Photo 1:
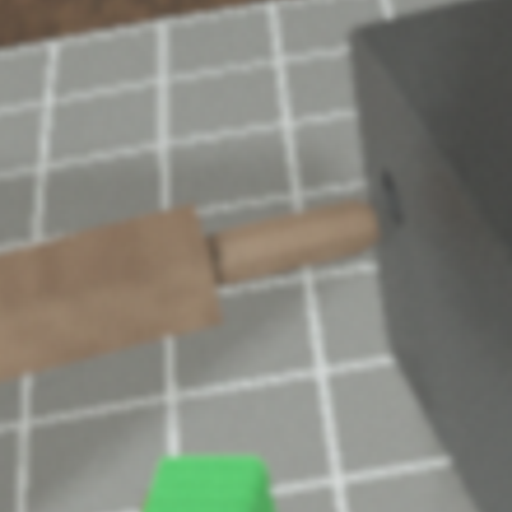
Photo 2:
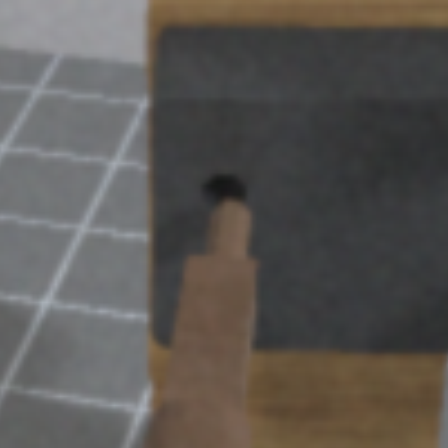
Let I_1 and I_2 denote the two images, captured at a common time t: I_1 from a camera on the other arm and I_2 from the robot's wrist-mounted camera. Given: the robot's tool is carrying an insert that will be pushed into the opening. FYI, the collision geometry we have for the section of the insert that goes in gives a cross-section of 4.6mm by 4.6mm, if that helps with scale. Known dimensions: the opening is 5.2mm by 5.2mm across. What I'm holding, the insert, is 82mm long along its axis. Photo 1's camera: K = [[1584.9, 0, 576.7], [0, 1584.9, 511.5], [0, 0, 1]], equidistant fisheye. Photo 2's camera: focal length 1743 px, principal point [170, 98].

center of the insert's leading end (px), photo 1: [374, 222]
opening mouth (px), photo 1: [392, 198]
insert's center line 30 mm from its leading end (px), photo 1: [34, 307]
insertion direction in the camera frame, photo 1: [0.91, -0.32, 0.26]
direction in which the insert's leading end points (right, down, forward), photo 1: [0.94, -0.25, 0.21]
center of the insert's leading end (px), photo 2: [232, 211]
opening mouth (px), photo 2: [223, 192]
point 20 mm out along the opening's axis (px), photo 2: [223, 292]
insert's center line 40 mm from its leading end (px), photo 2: [199, 433]
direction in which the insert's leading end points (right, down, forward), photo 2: [0.11, -0.51, 0.85]
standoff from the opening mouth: 2.1 mm
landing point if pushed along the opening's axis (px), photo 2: [232, 201]
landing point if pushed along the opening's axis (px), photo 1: [397, 216]
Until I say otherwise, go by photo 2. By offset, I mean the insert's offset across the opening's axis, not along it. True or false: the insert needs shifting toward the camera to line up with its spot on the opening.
True
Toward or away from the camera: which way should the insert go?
Toward the camera
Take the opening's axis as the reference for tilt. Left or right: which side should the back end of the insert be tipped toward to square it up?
Right
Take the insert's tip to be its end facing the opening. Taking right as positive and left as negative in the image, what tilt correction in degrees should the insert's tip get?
-5°
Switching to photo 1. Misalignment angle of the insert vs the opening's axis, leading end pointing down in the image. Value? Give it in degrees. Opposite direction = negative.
3
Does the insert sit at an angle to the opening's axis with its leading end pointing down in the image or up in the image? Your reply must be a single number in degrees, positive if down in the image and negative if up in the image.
3
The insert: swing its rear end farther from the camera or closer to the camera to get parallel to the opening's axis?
closer
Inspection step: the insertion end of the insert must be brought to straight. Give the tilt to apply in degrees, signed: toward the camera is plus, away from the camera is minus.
-4°
